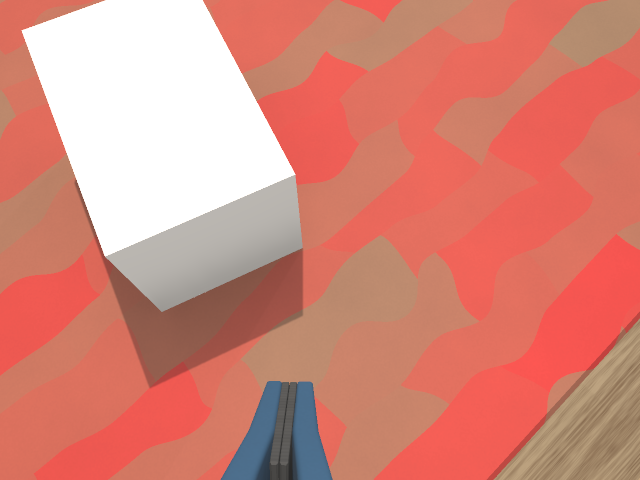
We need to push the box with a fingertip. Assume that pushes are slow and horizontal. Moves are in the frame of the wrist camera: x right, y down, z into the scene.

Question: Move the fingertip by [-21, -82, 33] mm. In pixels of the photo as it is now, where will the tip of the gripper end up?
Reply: [231, 134]

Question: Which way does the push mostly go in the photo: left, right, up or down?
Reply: up

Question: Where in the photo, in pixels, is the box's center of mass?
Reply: [173, 148]

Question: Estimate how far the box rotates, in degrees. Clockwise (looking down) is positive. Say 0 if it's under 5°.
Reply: -20
